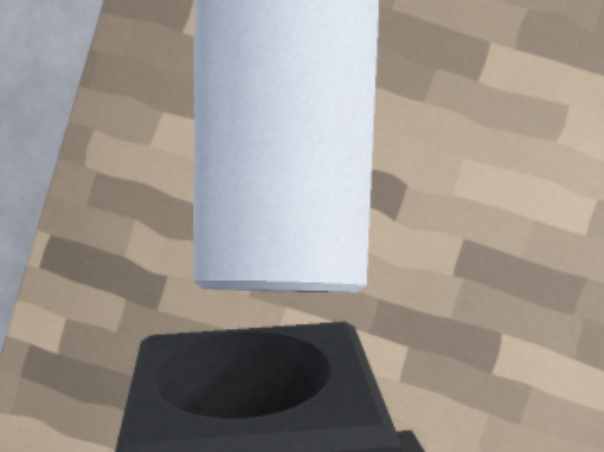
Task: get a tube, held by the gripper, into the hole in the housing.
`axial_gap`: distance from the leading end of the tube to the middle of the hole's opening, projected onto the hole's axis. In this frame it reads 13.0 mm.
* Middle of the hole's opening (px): [243, 370]
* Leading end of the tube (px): [279, 290]
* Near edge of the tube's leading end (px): [285, 289]
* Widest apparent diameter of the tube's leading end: 154 px
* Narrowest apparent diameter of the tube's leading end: 2 px
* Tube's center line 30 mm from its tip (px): [285, 65]
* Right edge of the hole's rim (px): [330, 365]
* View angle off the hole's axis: 61°
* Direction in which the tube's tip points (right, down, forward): [-0.02, 0.99, 0.15]
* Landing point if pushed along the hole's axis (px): [283, 370]

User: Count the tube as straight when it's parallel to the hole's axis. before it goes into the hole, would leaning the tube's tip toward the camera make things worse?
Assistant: yes

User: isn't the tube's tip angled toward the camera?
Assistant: yes

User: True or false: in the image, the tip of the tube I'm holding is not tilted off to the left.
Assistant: False

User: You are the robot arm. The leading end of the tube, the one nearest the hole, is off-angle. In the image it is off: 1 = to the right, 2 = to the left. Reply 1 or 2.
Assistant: 2
